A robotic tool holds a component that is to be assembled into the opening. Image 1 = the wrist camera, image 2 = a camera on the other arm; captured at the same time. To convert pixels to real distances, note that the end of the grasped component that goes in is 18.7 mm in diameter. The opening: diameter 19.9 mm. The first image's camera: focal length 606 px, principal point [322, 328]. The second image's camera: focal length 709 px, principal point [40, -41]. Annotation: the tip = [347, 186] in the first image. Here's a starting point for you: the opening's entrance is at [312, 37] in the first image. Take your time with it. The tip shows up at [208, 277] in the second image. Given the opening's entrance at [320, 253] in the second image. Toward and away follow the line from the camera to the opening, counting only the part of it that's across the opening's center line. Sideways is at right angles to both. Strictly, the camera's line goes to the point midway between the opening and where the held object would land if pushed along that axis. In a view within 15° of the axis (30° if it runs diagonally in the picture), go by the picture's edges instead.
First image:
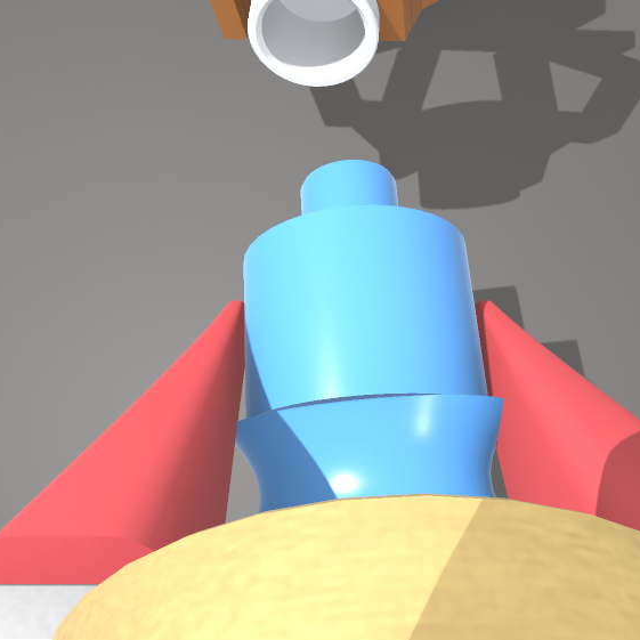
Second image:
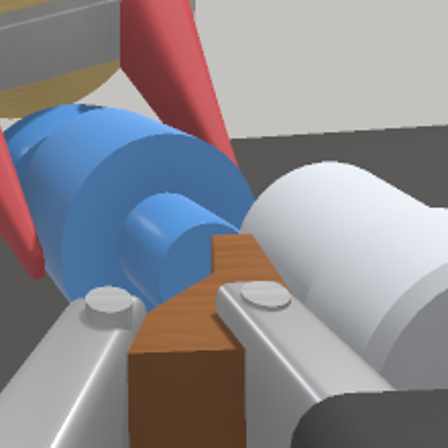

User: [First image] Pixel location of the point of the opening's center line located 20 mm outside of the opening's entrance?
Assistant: [303, 118]
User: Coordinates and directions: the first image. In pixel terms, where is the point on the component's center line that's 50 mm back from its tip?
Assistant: [368, 443]
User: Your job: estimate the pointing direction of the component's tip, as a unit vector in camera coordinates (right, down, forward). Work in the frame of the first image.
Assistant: [-0.06, -0.94, 0.33]
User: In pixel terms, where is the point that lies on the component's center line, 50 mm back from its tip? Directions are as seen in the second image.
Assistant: [101, 193]
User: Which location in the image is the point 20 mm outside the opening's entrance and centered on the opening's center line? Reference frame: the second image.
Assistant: [252, 194]
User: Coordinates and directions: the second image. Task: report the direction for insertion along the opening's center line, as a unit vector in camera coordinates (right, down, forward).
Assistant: [0.16, 0.06, -0.98]
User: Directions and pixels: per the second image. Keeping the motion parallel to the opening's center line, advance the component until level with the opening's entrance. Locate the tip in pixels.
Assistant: [278, 367]
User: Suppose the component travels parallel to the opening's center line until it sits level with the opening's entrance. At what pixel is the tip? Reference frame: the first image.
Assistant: [354, 94]
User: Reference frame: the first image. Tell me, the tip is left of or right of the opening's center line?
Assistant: Right
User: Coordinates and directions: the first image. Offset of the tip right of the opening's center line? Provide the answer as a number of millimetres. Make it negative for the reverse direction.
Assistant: +9.4
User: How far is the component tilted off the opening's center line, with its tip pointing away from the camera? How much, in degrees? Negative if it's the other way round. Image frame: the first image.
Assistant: -4
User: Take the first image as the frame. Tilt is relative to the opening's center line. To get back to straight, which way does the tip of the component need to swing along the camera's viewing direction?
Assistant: Away from the camera
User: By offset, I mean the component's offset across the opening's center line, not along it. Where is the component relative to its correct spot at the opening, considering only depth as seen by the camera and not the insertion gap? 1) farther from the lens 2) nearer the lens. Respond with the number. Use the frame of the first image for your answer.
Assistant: 1
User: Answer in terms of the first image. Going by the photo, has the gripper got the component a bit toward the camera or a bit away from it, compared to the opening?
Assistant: A bit away from the camera, 13.2 mm.
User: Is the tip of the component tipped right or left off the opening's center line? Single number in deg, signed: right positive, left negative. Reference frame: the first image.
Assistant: -8
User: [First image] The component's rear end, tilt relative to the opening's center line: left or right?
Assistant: Right
